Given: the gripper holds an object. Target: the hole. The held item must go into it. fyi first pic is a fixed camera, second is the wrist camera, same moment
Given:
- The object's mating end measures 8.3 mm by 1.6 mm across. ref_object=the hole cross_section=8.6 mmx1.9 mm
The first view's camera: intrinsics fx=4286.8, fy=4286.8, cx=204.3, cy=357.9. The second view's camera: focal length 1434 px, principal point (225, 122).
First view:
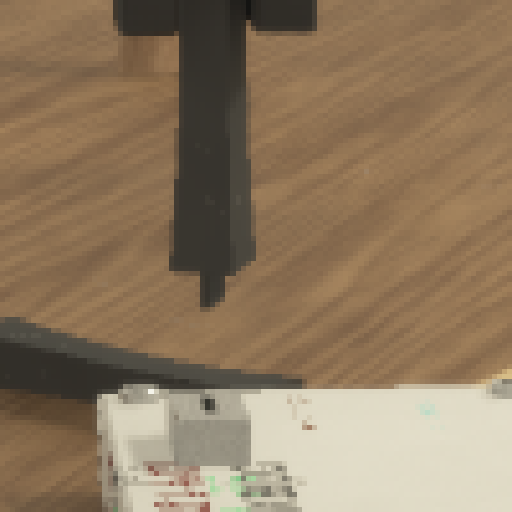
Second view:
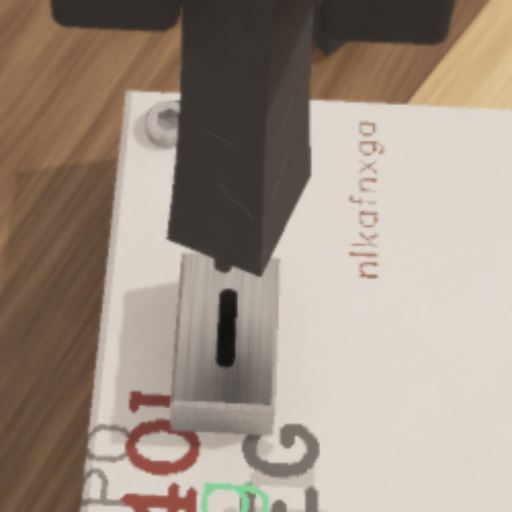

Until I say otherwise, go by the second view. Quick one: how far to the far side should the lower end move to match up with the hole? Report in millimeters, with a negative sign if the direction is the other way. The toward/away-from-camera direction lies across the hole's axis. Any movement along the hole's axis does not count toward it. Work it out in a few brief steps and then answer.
The second view: lower end at (238, 237), hole at (226, 327)
The first view: lower end at (212, 304), hole at (208, 404)
Let g be the gap along the axis, d the offset away from the second view's camera, and s the offset to the right in the second view
s ≈ 0.7 mm
In the second view it looks 8.2 mm out along the axis: 0.45 g + 0.89 d = 8.2
In the first view it looks 13.7 mm out along the axis: 0.97 g + 0.25 d + 0.02 s = 13.7
Solving: g = 13.5 mm, d = 2.4 mm
So: -2.4
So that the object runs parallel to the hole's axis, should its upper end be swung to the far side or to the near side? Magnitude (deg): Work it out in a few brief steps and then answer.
Lower end at (238, 237)
30 mm back along its center line: (248, 35)
If it were straight, that would be at (248, 35)
The difference has a component of 0.0 px to the near side
At about 10.56 px/mm, that's 0.0 / 10.56 = 0.0 mm
Its upper end leans asin(0.0 / 30) = 0° that way
So: 0 deg
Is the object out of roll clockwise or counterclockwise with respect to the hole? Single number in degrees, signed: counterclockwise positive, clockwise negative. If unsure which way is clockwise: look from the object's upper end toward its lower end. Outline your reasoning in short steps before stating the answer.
Across its lower end, its midline runs from (230, 234) to (245, 240)
Matched to the hole, that would run from (230, 237) to (246, 238)
So it's rolled about 21° clockwise
So: -21
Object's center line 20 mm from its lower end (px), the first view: (212, 160)
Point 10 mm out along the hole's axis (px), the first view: (208, 333)
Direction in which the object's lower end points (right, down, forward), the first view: [0.00, 0.97, 0.24]
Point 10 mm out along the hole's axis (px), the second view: (228, 278)
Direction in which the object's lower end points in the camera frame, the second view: [-0.02, 0.57, 0.82]
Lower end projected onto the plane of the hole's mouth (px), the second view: (235, 306)
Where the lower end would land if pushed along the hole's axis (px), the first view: (212, 400)
